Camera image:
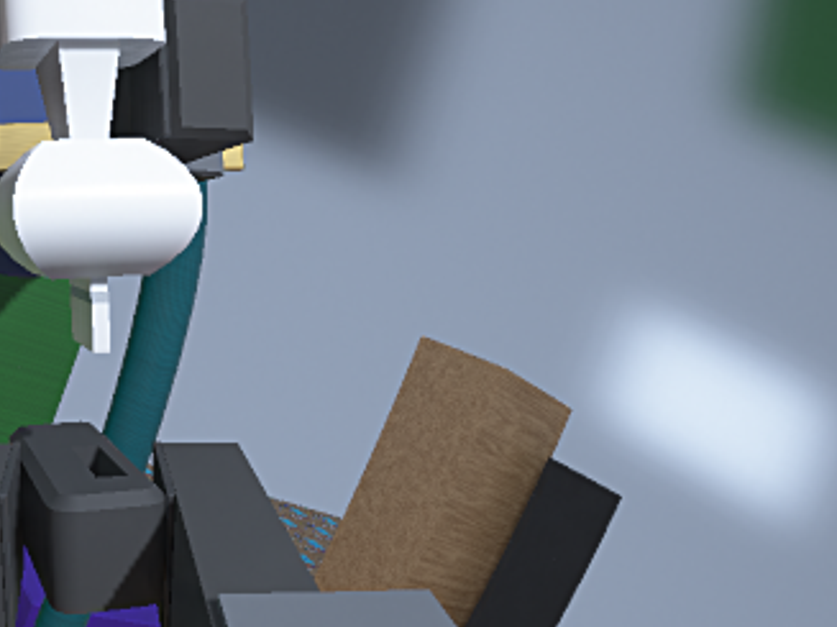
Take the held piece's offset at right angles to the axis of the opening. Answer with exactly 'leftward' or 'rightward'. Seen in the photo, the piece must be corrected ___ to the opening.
rightward
